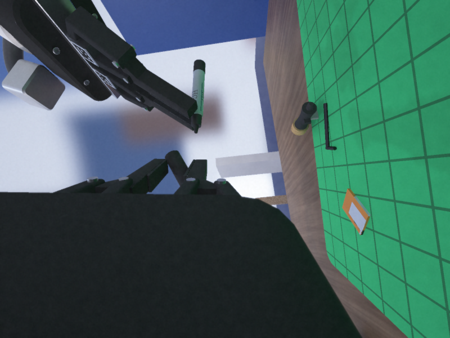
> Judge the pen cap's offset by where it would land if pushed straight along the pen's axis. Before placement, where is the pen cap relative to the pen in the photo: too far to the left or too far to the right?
It's too far to the left.
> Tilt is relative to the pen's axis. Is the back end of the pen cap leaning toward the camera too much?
Yes
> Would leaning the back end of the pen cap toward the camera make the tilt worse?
Yes
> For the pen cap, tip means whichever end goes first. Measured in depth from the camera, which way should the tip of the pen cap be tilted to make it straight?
Toward the camera
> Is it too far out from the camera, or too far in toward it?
Too far out from the camera, 12.7 mm.
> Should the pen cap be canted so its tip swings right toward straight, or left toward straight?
Right
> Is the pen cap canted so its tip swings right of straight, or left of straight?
Left
